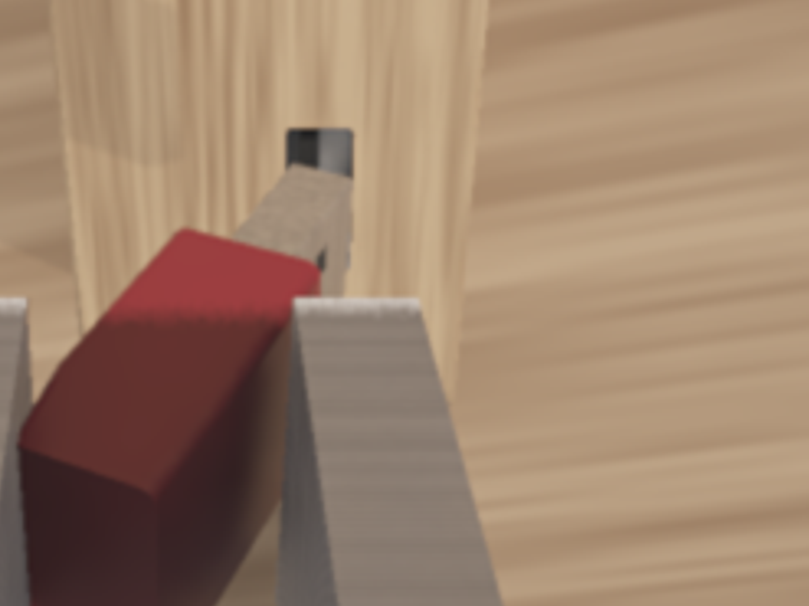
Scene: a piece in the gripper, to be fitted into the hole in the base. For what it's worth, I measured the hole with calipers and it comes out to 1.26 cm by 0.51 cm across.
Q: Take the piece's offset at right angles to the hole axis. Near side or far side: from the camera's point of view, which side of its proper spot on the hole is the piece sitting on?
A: Near side
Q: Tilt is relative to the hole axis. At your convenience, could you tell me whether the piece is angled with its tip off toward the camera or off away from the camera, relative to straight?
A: Toward
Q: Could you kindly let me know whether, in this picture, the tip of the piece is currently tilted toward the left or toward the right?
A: The tip is tilted toward the right.
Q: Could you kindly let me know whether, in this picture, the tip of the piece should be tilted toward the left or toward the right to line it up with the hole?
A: The tip should be tilted toward the left.
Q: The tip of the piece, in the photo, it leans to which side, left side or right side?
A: right
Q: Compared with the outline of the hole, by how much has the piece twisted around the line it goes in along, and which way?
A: Clockwise, 3°.
